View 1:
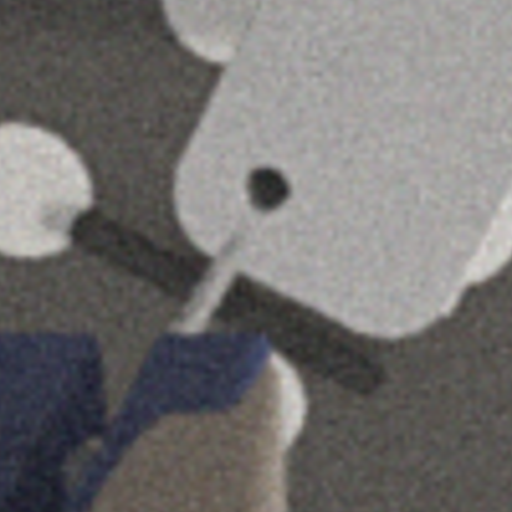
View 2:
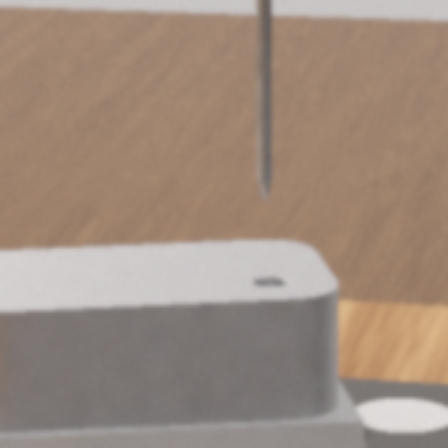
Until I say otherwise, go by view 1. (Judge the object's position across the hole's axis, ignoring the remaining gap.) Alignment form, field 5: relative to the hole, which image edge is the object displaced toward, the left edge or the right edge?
Right edge
